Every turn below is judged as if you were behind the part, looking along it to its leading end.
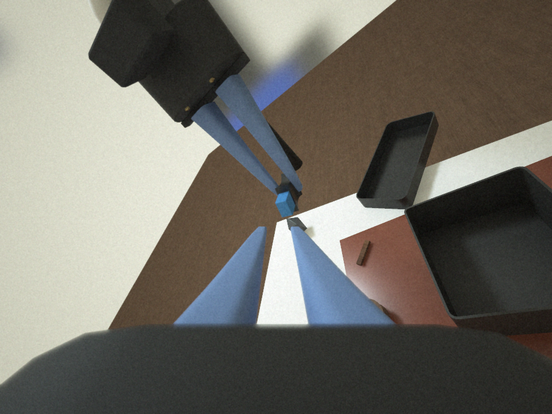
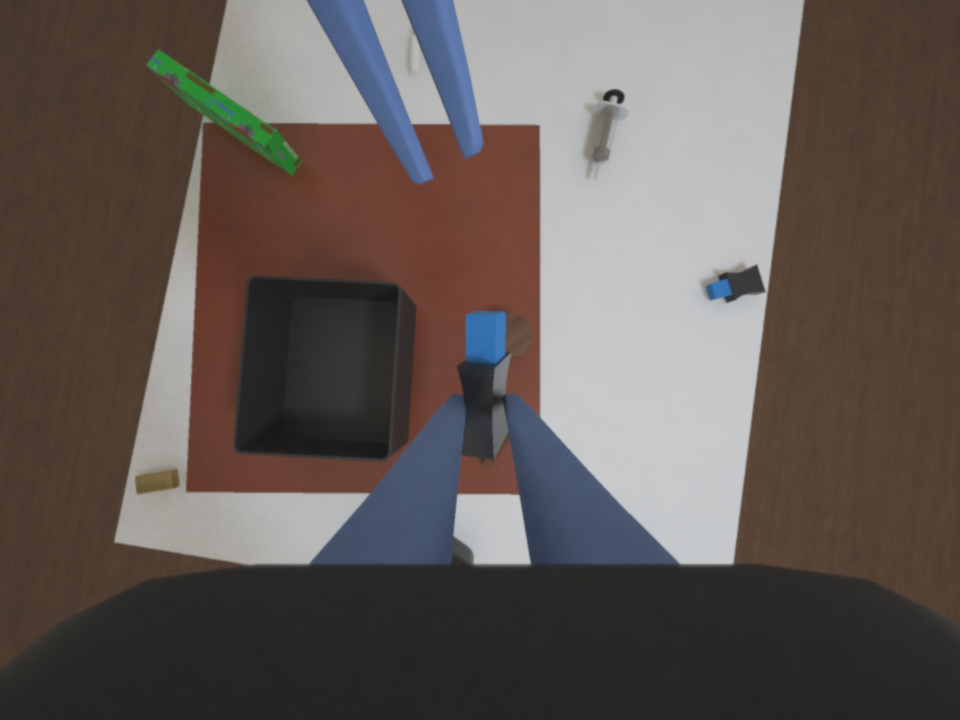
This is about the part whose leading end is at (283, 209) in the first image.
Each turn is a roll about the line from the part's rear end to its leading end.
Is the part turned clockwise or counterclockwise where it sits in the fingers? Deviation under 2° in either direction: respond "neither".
counterclockwise

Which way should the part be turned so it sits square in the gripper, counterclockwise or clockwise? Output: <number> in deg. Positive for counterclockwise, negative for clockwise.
-15
